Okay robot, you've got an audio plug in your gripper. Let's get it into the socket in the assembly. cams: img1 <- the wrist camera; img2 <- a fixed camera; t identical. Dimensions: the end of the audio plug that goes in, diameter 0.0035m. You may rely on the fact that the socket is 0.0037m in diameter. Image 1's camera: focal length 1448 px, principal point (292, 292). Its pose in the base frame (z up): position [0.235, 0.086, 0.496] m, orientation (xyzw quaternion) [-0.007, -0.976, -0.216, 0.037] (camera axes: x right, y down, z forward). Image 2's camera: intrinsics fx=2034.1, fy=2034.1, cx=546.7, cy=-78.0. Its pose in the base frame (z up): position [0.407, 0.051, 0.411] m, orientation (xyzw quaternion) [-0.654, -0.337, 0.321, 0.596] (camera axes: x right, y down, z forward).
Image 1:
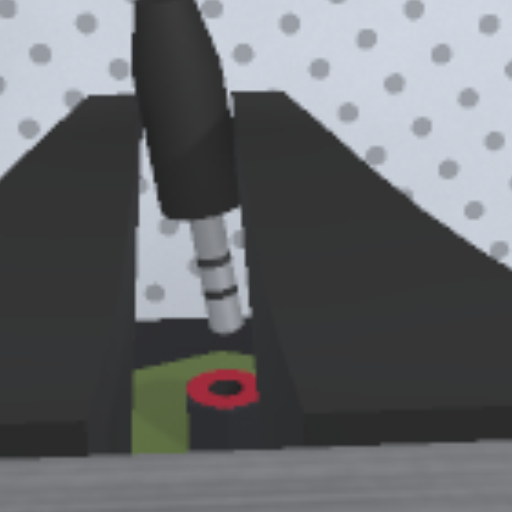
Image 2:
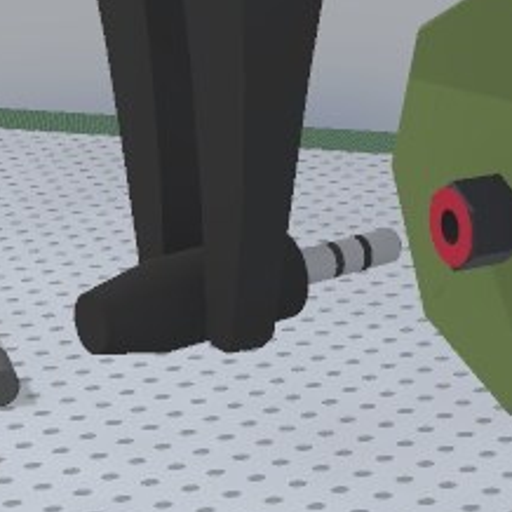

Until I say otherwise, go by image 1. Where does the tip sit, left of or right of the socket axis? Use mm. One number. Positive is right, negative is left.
+0.3
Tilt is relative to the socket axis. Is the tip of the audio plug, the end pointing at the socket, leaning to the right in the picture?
Yes
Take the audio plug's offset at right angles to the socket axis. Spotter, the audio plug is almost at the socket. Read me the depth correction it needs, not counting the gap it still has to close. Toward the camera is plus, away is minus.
+0.8 mm
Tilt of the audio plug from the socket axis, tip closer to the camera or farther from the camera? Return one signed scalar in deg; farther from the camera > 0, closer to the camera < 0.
-1
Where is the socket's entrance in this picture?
(226, 388)
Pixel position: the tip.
(227, 328)
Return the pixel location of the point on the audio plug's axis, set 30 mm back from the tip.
(172, 48)
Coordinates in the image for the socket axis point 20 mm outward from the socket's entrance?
(222, 210)
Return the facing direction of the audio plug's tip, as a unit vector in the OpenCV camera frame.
[0.16, 0.90, 0.40]
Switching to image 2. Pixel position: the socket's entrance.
(450, 227)
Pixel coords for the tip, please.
(394, 243)
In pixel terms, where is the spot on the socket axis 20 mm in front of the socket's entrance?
(275, 257)
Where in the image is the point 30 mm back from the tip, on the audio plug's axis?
(139, 310)
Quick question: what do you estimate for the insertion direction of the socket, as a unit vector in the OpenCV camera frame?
[0.82, -0.06, 0.56]
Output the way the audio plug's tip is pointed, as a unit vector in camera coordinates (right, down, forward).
[0.72, -0.10, 0.68]
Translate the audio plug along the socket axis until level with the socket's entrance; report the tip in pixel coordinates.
(448, 233)
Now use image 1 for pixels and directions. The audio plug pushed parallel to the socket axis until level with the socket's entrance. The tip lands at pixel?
(228, 384)
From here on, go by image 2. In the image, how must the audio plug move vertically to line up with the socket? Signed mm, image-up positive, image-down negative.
+0.7 mm
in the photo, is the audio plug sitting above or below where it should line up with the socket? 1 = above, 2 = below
2
